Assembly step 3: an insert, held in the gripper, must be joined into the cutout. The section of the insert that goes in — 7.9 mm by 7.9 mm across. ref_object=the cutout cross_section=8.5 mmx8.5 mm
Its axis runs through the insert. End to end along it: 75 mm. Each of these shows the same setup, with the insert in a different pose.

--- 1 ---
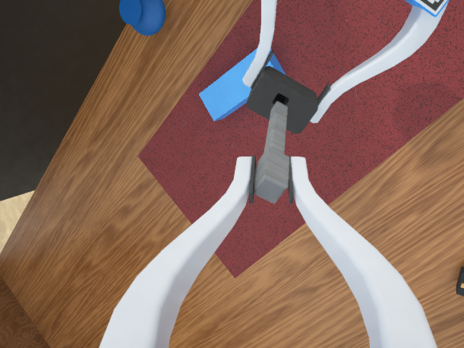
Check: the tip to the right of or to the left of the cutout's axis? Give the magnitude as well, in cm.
0.0 cm
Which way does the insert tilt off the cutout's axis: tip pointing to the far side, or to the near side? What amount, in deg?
0 deg
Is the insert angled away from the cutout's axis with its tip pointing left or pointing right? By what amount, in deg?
0 deg
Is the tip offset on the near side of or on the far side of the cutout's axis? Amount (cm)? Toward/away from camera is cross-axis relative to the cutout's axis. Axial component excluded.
0.0 cm
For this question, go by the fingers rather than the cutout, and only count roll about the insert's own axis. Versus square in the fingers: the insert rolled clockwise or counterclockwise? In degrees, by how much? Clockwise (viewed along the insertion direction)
clockwise, 30 deg
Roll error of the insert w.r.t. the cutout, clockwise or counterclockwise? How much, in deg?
0 deg
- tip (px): (279, 109)
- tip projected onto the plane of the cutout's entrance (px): (280, 100)
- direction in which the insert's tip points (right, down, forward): [0.05, -0.52, 0.85]
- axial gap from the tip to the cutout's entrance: 1.1 cm

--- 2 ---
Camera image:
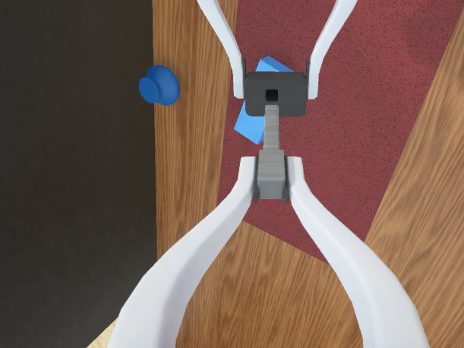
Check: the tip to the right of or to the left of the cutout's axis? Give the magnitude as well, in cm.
0.0 cm
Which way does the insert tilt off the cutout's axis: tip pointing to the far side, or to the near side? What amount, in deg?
0 deg
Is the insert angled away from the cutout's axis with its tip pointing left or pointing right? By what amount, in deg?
0 deg
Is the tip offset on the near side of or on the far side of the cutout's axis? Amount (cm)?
0.0 cm
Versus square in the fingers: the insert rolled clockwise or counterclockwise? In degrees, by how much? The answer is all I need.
0 deg
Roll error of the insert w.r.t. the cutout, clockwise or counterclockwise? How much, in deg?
0 deg
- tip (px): (271, 110)
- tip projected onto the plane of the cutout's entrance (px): (271, 95)
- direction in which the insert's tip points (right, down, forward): [-0.02, -0.50, 0.86]
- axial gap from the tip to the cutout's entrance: 2.4 cm

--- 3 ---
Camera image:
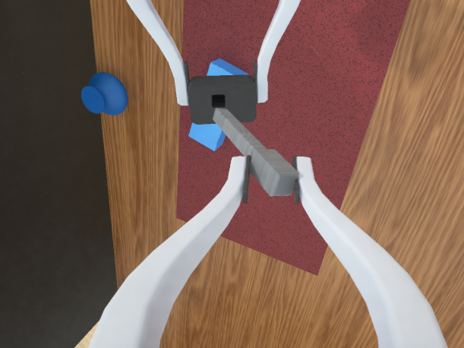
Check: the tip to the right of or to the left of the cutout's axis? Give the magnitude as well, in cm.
right, 0.1 cm
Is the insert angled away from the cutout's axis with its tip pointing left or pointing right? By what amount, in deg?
left, 21 deg
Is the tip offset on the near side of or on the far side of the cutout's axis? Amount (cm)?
far side, 0.2 cm
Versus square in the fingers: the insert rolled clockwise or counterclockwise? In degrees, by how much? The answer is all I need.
clockwise, 18 deg
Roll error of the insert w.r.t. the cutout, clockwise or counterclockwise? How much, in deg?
clockwise, 18 deg
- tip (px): (220, 114)
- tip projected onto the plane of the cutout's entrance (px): (220, 103)
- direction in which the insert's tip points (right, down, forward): [-0.50, -0.45, 0.74]
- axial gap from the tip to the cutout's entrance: 1.6 cm

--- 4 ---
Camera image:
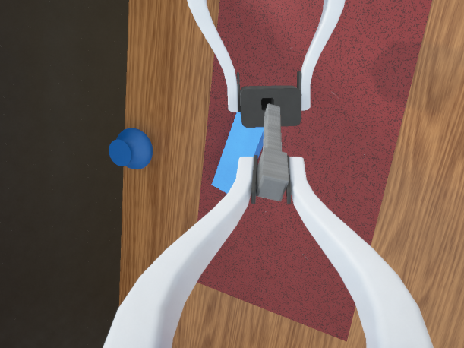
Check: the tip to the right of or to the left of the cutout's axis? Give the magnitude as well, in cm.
0.0 cm
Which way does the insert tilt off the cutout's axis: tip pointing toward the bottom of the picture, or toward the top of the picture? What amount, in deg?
up, 15 deg
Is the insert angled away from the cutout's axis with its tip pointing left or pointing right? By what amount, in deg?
right, 7 deg
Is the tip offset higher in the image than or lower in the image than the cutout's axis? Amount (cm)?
0.0 cm
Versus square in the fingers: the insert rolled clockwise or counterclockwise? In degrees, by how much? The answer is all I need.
clockwise, 16 deg
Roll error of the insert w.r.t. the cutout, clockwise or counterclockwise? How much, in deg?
clockwise, 16 deg
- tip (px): (272, 110)
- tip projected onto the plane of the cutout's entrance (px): (267, 104)
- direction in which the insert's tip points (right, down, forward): [-0.02, -0.50, 0.86]
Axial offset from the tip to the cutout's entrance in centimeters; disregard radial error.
Unclear when looking along the axis: about 1.3 to 3.7 cm. A look from the side would help.

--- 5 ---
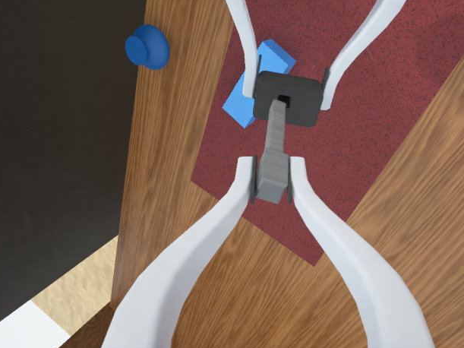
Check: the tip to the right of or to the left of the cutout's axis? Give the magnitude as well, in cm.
left, 0.4 cm
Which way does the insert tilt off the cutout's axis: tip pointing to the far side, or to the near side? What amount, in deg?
far side, 2 deg
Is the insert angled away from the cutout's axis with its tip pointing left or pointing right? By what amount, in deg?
right, 2 deg
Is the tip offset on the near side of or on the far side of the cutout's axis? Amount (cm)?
near side, 0.1 cm
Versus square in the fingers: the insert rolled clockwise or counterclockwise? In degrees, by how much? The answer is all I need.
clockwise, 20 deg
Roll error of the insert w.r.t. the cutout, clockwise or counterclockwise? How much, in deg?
clockwise, 10 deg
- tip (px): (277, 106)
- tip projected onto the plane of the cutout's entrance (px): (277, 100)
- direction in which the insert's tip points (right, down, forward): [0.03, -0.55, 0.83]
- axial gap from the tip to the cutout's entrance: 0.7 cm

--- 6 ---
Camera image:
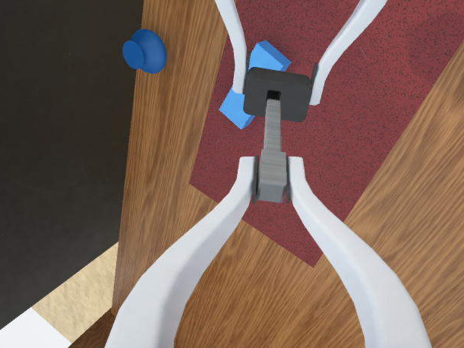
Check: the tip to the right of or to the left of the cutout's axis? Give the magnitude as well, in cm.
0.0 cm
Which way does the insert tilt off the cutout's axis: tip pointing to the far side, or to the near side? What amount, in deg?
0 deg
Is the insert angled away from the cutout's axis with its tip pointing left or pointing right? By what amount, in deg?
0 deg
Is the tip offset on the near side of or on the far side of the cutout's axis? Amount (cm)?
0.0 cm
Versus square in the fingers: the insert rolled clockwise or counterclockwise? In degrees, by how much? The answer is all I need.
clockwise, 9 deg
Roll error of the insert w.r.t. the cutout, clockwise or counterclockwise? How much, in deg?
0 deg
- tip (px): (273, 105)
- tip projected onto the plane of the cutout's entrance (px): (273, 96)
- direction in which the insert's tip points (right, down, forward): [-0.01, -0.56, 0.83]
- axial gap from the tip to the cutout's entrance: 1.2 cm

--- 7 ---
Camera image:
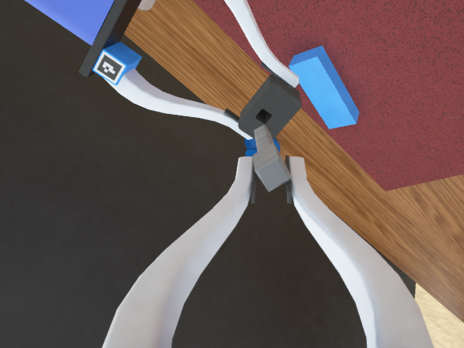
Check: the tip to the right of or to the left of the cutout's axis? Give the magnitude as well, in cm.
0.0 cm
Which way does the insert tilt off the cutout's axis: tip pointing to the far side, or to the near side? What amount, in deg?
far side, 16 deg
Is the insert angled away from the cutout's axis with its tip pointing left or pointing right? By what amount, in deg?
left, 4 deg
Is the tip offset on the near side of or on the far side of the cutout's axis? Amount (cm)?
far side, 0.2 cm
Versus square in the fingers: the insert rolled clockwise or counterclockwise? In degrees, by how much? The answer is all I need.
counterclockwise, 31 deg
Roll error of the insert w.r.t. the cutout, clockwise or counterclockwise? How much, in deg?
clockwise, 23 deg
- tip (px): (262, 132)
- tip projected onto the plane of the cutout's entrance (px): (263, 119)
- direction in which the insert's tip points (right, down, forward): [-0.11, -0.25, 0.96]
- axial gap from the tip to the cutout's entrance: 1.8 cm
